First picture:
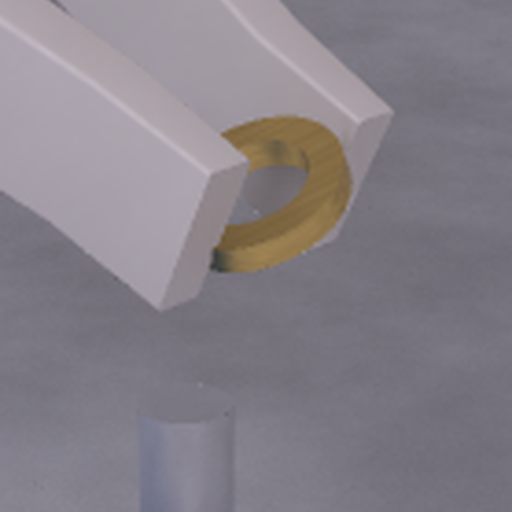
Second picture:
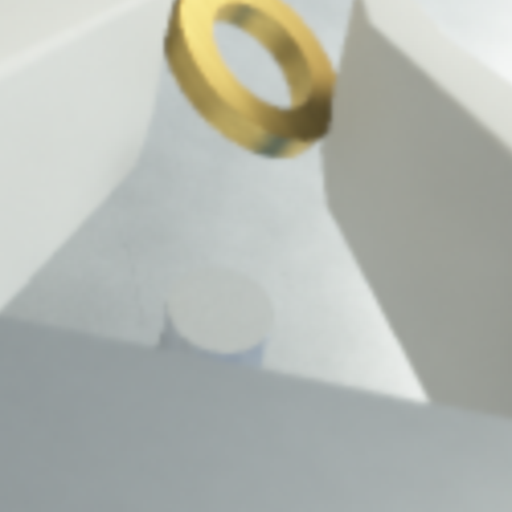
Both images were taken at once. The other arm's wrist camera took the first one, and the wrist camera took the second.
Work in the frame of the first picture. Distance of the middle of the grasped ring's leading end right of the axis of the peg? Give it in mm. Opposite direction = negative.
11
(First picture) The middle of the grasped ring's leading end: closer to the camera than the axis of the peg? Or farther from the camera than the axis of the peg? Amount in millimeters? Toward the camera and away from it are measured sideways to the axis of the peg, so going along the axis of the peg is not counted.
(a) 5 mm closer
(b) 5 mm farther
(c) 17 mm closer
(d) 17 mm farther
a
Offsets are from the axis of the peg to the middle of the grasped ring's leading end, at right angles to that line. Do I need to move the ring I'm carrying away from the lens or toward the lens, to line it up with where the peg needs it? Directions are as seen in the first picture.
I need to move it away from the lens.
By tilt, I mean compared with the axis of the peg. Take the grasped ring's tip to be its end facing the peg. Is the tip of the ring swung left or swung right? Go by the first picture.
It's swung right.
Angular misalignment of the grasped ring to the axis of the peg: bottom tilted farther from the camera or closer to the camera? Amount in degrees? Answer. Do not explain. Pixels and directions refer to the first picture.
farther, 22°
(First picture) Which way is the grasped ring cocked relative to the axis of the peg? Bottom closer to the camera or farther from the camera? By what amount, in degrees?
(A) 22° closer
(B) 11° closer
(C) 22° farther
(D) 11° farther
C
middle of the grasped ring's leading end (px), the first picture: (263, 205)
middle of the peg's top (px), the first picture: (185, 403)
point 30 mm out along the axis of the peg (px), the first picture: (181, 208)
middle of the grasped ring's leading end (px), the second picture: (241, 73)
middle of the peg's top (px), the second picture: (220, 308)
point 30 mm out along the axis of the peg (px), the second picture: (259, 151)
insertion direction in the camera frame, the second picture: [-0.16, 0.80, 0.58]
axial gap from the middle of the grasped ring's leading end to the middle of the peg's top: 32 mm
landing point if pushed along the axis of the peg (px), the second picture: (204, 239)
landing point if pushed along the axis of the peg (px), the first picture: (262, 416)
